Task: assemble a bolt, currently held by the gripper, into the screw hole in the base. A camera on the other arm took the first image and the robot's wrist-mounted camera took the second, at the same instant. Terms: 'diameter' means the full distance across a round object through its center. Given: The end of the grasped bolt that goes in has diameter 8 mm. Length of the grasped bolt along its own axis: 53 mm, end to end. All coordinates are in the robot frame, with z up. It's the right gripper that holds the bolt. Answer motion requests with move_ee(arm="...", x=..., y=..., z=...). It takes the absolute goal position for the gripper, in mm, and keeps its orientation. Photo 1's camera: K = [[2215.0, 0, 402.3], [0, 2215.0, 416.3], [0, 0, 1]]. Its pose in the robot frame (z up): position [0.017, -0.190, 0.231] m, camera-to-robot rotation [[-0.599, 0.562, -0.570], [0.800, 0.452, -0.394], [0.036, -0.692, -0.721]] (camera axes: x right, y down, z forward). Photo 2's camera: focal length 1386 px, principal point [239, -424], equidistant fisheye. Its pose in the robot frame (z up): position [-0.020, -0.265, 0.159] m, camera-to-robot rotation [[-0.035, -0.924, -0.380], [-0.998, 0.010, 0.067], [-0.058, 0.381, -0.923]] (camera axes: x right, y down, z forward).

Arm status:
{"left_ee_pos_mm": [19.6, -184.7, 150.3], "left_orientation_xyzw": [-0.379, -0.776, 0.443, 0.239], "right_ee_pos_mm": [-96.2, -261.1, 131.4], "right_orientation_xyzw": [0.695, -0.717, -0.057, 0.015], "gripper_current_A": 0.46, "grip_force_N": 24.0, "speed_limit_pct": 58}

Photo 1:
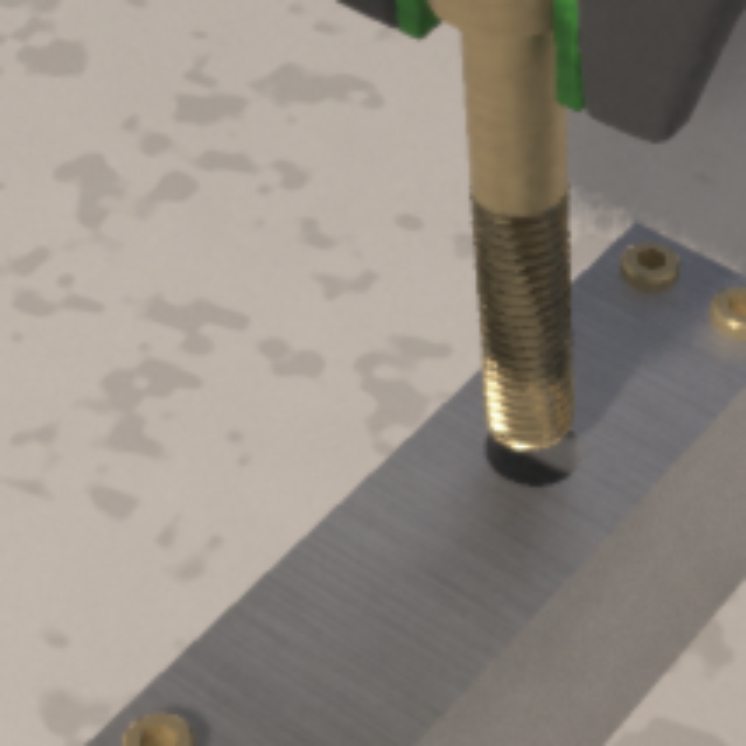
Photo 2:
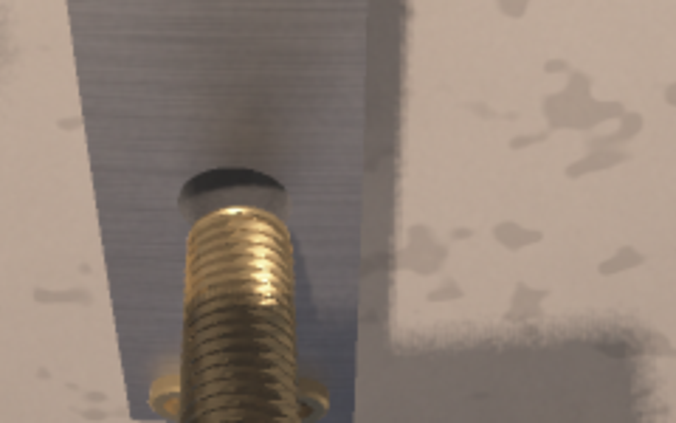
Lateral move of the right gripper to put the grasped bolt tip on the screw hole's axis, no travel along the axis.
move_ee(arm="right", x=-96.4, y=-260.5, z=131.4)
